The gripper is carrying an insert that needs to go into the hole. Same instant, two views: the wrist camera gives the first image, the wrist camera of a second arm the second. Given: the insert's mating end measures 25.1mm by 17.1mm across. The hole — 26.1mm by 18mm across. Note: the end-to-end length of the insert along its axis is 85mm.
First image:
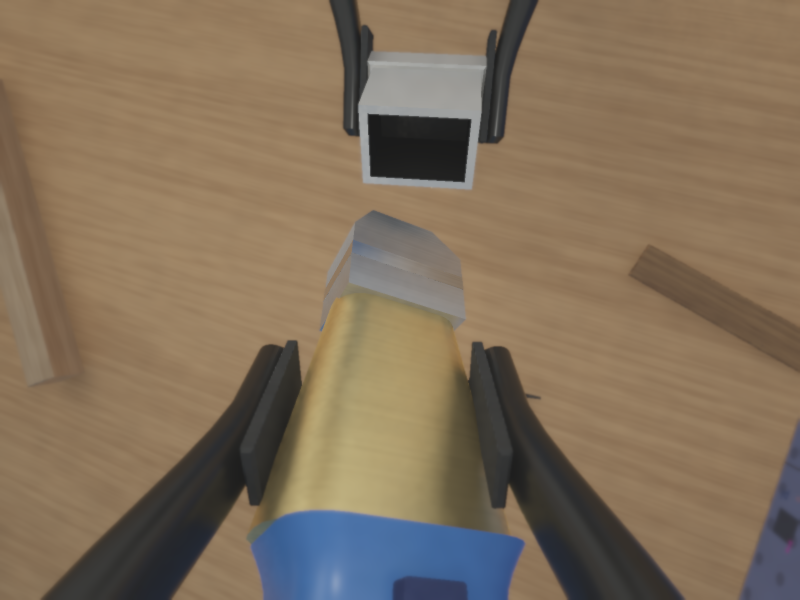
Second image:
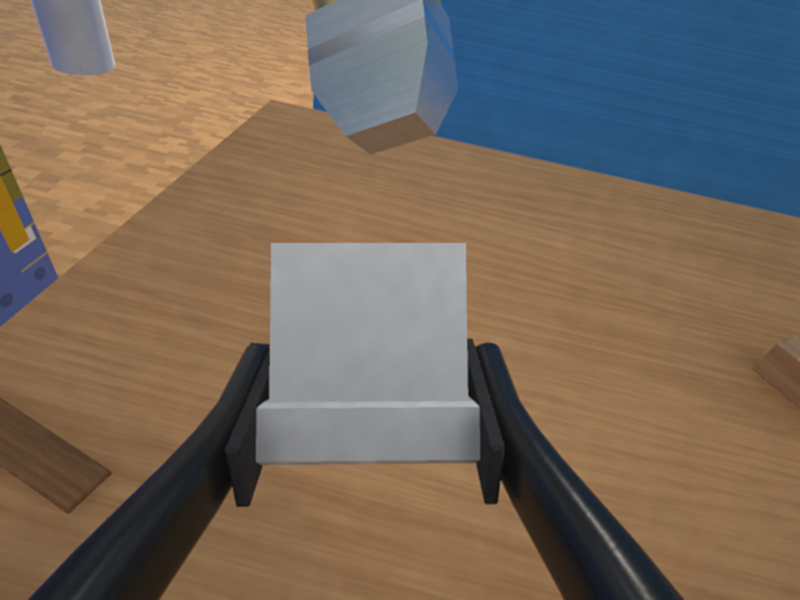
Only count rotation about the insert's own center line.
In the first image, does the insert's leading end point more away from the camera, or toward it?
Away
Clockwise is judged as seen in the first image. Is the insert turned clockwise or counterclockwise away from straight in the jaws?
Clockwise
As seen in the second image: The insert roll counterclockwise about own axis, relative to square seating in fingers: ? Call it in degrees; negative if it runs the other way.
26.0
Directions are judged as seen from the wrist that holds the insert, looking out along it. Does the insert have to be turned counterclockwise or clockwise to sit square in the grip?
Counterclockwise
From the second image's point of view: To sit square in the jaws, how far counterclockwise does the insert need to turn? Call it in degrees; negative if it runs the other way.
-26.0
